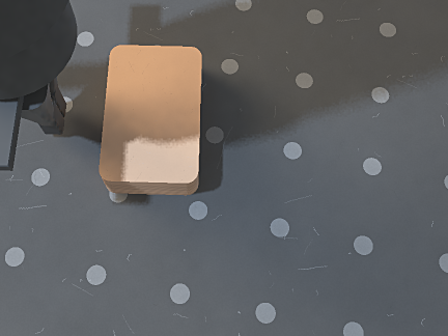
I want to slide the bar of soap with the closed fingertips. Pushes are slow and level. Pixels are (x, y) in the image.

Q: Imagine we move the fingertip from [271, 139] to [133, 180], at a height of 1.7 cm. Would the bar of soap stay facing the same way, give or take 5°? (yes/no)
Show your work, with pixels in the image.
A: In the image, it goes mostly left.
The center of mass is at [153, 119].
The push's line passes below the center of mass.
Pushing left, below the center of mass, turns it clockwise.
Answer: no
